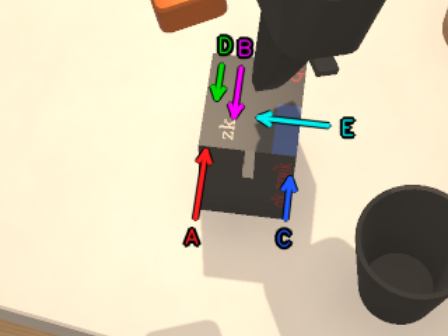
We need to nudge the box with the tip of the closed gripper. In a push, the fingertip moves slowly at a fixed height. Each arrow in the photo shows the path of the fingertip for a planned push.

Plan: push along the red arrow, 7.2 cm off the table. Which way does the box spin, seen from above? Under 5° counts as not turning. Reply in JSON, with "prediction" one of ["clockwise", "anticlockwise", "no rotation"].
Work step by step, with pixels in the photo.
The push goes from (195, 218) to (205, 150).
In the photo, it goes mostly up.
The center of mass is at (251, 139). Projected to the push's height, it's at (252, 123).
The push's line passes left of the center of mass.
Pushing up, left of the center of mass, turns it clockwise.
Answer: {"prediction": "clockwise"}
